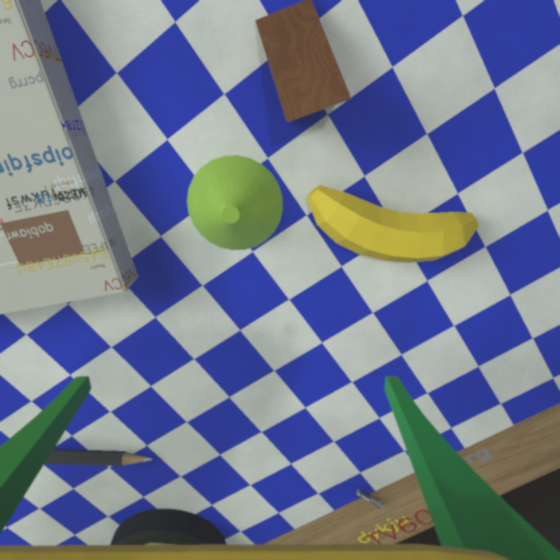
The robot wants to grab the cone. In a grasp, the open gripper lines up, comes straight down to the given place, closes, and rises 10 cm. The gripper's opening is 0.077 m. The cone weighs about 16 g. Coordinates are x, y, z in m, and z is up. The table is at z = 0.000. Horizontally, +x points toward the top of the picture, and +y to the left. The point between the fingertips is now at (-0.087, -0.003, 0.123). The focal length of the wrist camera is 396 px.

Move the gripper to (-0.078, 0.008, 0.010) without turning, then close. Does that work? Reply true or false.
false

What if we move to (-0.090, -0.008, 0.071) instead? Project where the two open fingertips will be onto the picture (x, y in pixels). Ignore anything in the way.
(162, 305) and (362, 305)

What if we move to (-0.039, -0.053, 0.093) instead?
(280, 178) and (549, 179)

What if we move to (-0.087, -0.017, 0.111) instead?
(156, 356) and (423, 356)

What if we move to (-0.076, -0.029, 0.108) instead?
(200, 316) and (468, 316)

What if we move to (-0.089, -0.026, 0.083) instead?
(205, 317) and (420, 317)

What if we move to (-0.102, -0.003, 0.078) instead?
(149, 341) and (351, 342)
